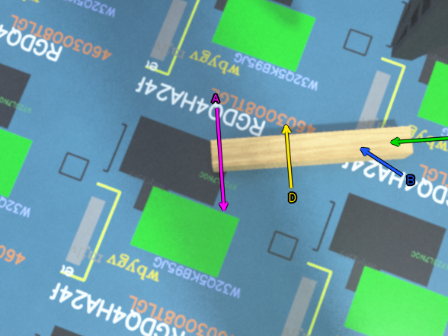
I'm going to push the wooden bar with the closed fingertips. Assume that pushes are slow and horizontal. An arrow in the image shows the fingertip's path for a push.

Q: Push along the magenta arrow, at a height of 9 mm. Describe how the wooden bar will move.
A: It slides, and turns counterclockwise by about 30° (seen from above).
